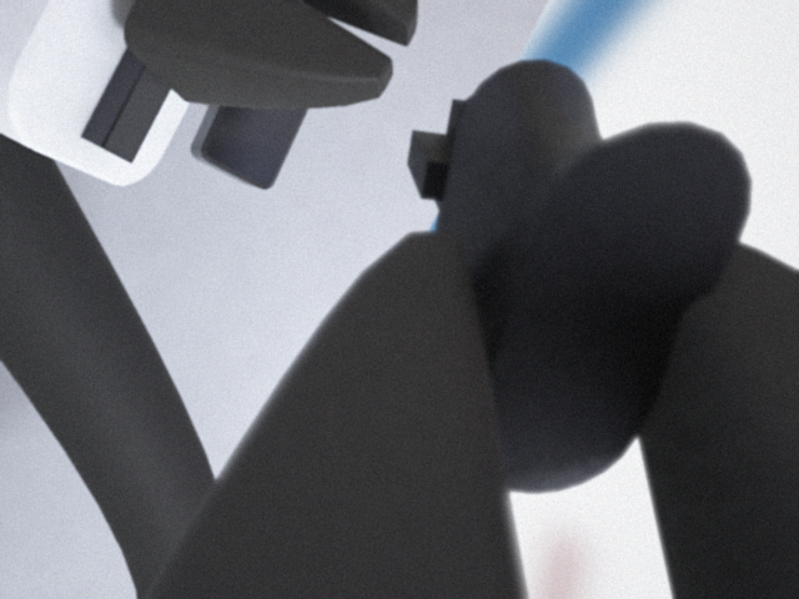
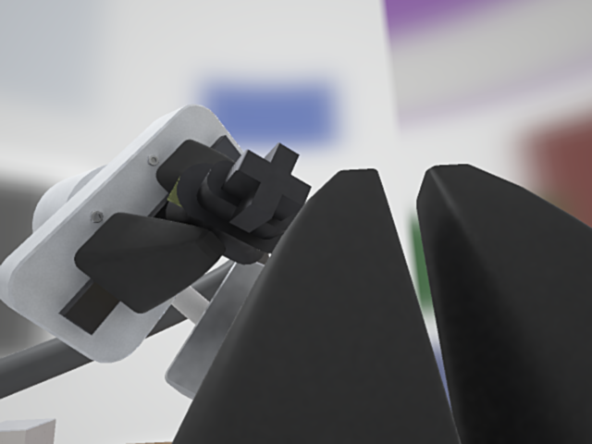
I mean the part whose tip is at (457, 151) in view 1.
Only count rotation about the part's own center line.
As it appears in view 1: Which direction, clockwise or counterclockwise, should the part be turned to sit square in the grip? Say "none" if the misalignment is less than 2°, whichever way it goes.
Counterclockwise

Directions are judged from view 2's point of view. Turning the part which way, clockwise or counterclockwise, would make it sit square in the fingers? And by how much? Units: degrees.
Clockwise, 11°

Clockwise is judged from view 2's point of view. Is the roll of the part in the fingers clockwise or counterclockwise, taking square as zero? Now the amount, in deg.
Counterclockwise, 11°

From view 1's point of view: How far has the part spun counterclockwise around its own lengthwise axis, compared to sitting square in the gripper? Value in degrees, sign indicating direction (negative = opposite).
-11
